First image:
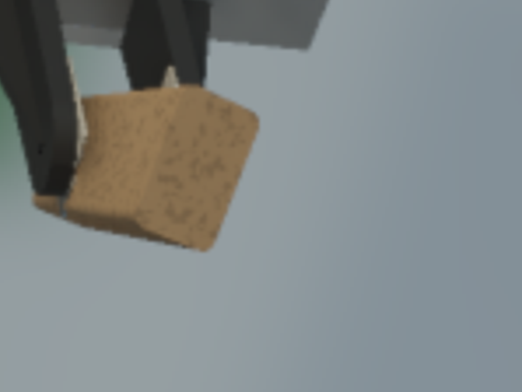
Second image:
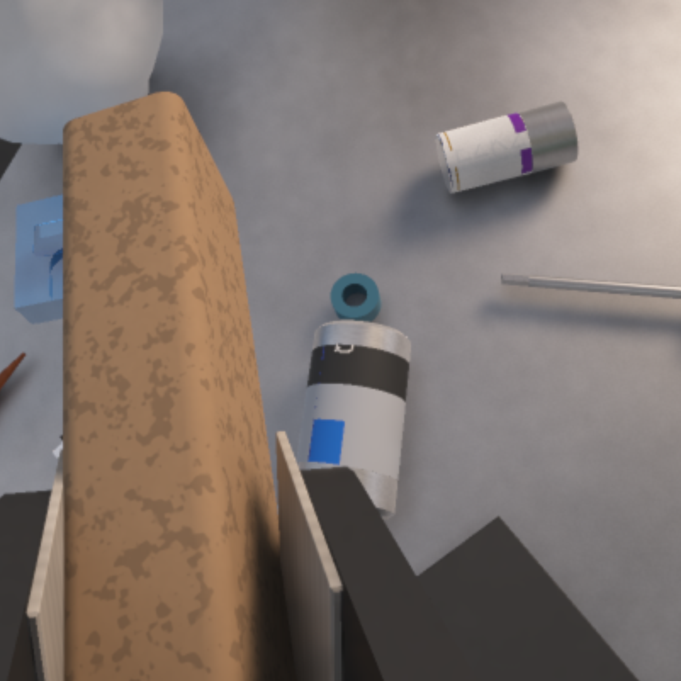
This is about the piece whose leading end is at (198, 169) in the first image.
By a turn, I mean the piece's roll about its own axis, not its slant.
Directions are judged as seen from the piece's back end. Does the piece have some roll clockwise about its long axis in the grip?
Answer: no

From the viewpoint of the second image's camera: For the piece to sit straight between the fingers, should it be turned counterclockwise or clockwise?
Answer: clockwise

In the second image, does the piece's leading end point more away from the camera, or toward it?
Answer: away

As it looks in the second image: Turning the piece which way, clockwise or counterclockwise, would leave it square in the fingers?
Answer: clockwise
